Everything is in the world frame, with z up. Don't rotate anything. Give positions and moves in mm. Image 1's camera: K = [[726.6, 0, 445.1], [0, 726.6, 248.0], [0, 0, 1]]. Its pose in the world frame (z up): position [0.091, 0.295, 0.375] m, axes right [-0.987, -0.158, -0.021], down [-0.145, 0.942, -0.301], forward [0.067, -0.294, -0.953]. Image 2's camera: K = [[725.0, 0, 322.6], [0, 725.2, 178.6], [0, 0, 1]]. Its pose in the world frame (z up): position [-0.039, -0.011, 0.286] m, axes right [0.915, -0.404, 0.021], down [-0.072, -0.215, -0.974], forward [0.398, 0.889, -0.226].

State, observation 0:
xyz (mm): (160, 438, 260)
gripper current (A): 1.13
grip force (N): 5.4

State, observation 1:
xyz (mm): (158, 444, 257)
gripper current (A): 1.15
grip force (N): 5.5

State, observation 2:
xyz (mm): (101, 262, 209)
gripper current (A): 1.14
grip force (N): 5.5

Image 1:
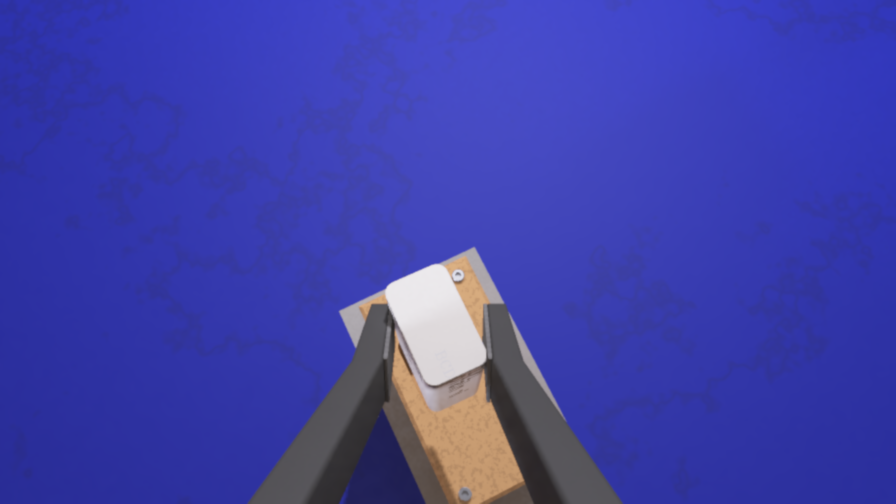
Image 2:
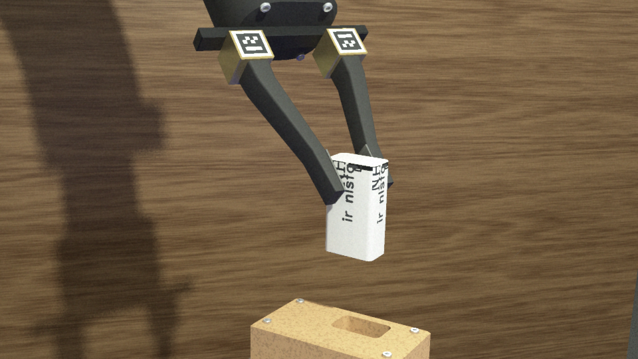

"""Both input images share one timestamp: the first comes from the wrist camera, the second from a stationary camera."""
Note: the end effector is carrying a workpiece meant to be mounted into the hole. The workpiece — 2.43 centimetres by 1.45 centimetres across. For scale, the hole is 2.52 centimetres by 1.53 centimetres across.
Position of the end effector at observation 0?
(160, 438, 260)
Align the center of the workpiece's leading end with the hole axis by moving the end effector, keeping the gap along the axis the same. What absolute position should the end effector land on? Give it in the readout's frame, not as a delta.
(104, 259, 209)
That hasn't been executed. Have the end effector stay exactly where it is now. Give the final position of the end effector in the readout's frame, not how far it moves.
(101, 262, 209)
